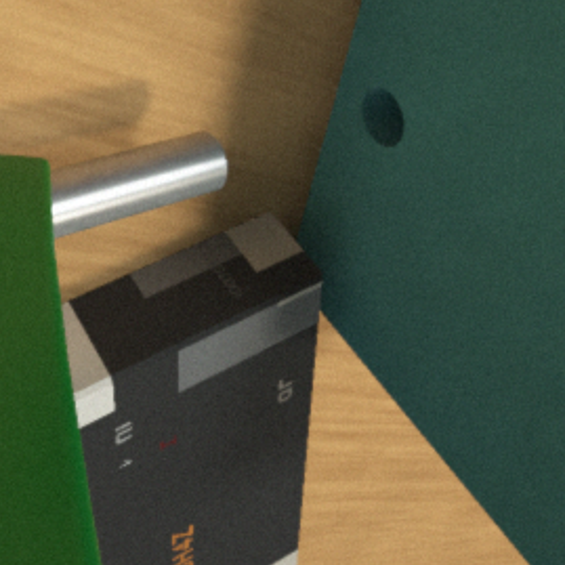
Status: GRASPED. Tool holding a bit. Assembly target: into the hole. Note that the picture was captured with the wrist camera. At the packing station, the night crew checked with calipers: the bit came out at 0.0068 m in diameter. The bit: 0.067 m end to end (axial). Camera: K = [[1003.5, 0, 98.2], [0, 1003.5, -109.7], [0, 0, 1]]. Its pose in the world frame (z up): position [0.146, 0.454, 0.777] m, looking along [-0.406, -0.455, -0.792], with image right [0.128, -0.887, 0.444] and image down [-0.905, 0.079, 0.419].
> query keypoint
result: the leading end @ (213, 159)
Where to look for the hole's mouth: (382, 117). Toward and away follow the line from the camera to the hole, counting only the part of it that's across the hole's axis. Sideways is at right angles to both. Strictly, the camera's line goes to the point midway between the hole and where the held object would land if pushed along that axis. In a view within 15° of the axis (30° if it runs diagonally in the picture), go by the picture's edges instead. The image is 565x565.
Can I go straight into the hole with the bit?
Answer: Yes. It's lined up and straight, so guide it straight in.
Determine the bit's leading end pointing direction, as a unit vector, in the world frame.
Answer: [0.00, -1.00, -0.04]
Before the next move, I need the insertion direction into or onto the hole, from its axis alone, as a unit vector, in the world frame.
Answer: [0.00, -1.00, 0.00]
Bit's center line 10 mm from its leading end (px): (139, 179)
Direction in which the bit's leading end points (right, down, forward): [0.87, -0.10, 0.49]
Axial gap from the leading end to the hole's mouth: 25.6 mm
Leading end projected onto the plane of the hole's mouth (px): (383, 118)
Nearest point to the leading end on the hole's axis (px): (212, 157)
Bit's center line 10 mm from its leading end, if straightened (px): (137, 177)
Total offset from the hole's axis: 0.2 mm
